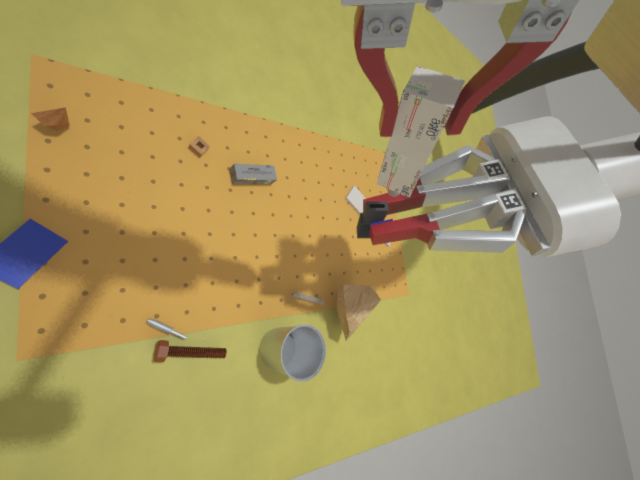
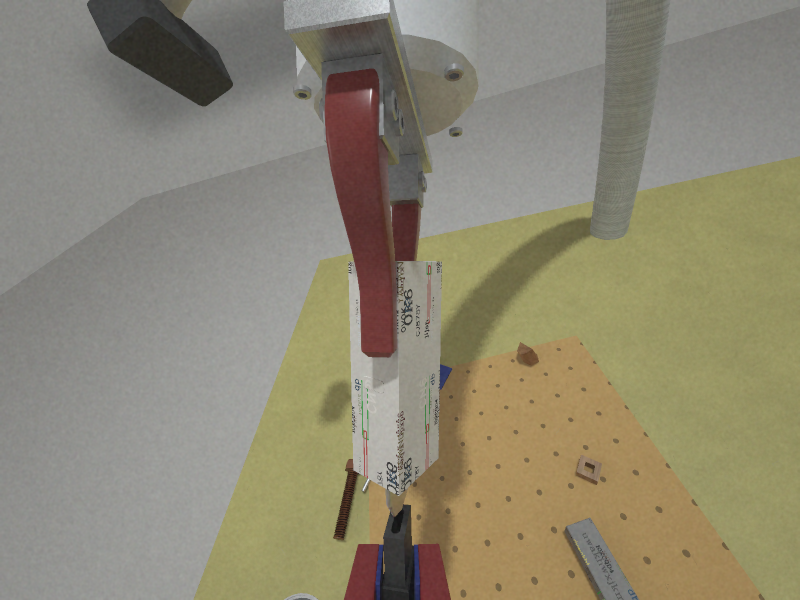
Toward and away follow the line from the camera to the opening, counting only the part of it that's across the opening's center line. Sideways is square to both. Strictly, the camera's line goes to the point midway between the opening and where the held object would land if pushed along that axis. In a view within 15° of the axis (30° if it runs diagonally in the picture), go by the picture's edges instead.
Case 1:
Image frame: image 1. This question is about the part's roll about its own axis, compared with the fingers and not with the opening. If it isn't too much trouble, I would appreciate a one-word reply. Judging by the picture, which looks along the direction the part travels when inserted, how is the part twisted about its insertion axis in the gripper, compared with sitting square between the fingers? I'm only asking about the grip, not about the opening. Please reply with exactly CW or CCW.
CW
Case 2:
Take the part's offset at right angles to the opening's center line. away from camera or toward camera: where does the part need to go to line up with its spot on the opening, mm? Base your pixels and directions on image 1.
toward camera, 5.3 mm
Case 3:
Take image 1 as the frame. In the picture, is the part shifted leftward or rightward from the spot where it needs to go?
It's shifted rightward.
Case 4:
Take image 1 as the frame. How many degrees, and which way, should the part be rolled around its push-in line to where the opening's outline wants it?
27° counterclockwise.
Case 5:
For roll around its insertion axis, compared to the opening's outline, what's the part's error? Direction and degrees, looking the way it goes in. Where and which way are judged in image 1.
Clockwise 27°
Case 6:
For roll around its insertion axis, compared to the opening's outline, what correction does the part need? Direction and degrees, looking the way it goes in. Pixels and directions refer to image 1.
Counterclockwise 27°
